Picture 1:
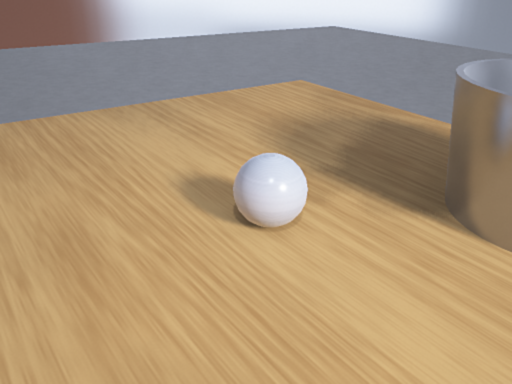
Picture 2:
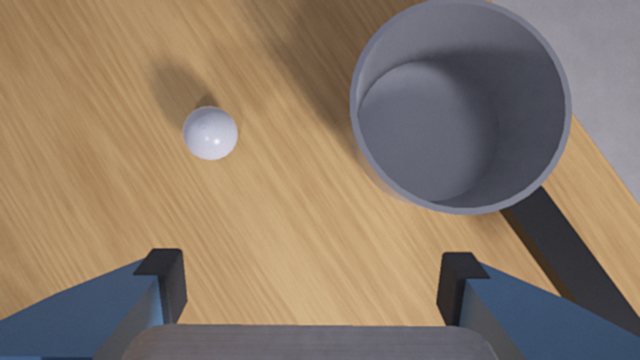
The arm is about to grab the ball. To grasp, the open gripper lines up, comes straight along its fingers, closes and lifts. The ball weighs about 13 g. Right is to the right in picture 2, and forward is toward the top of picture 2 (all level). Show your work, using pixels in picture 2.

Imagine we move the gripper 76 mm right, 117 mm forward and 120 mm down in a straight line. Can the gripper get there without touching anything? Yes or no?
Path of the gripper's tip: [312, 277] to [431, 66]
Height above the table: 146 mm to 26 mm
After 151 mm, a finger hits the pan at [351, 105].
Answer: No
